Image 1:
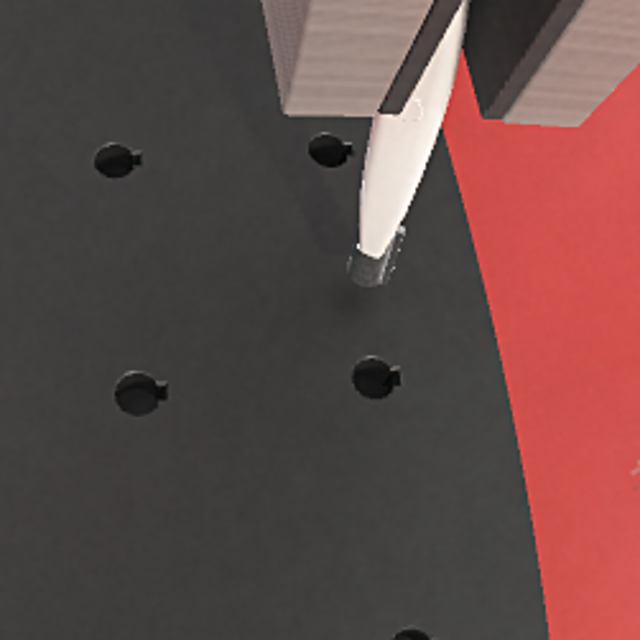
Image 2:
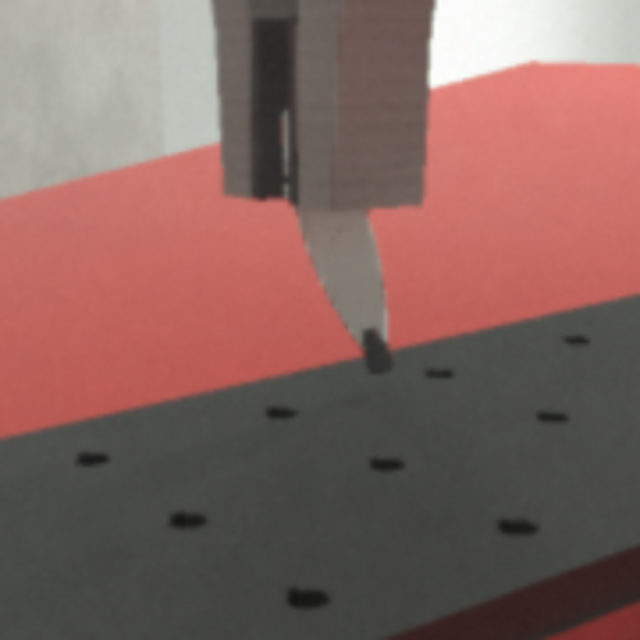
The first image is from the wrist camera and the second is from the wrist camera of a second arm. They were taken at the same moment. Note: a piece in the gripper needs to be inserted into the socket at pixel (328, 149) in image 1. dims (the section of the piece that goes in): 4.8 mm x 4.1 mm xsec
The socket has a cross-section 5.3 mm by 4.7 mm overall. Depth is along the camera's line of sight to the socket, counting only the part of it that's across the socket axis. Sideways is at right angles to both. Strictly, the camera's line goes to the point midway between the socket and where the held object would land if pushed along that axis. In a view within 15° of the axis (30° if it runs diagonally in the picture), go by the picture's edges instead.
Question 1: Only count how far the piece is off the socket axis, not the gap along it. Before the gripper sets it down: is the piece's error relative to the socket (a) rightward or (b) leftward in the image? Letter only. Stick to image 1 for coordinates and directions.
a

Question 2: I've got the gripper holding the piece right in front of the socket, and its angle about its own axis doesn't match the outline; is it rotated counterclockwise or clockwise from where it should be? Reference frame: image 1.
It's rotated 30° clockwise from where it should be.

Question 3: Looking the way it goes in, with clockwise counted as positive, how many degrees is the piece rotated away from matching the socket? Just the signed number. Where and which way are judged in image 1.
+30

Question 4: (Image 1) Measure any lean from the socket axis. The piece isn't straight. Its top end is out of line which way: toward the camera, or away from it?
away

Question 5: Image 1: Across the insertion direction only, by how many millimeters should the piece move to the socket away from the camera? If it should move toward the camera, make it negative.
+16.0 mm

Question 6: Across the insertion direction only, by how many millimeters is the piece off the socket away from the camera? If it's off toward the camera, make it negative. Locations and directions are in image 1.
-16.0 mm
